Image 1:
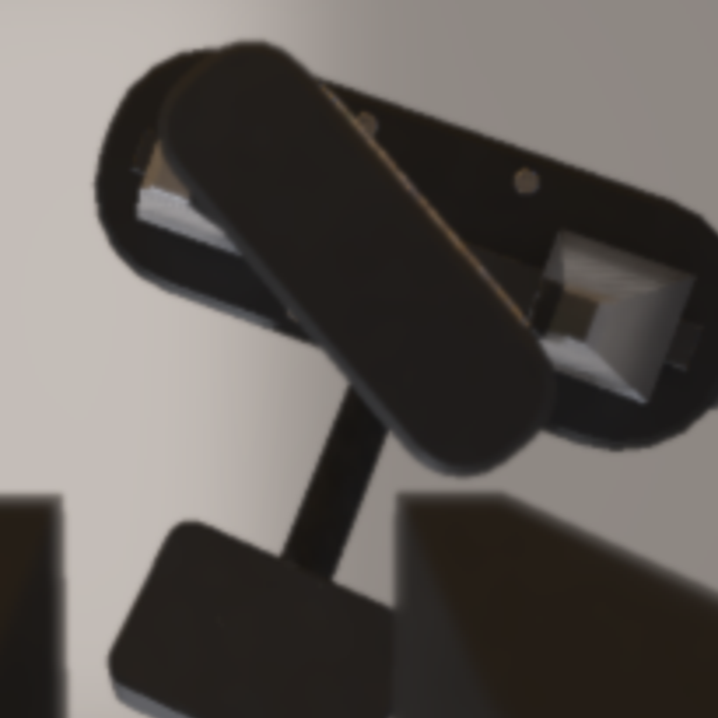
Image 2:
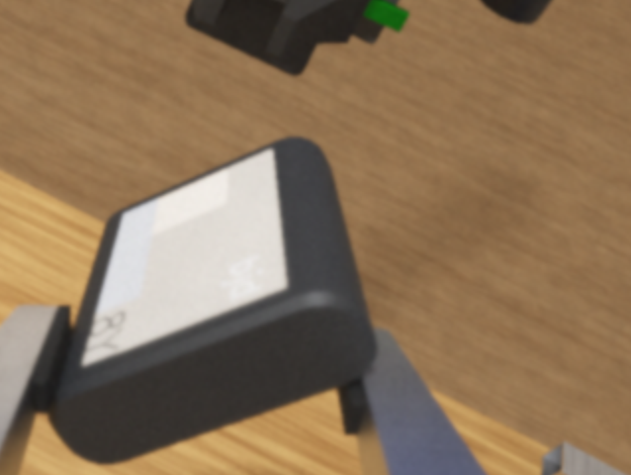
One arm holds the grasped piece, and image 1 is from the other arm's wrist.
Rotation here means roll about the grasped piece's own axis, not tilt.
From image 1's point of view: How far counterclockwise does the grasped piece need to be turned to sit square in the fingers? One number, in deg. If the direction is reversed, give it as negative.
30
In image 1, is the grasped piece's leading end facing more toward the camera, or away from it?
Toward
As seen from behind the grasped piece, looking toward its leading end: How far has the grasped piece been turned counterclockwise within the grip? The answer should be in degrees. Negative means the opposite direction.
30
